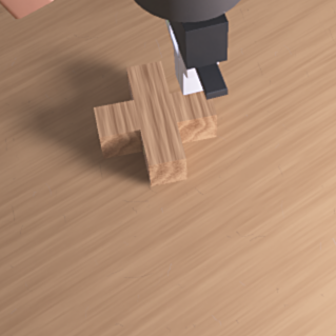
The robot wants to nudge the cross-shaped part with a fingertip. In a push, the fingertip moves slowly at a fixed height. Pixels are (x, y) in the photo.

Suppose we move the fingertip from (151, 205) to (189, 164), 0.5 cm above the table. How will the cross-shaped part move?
It slides, and turns counterclockwise by about 25° (seen from above).
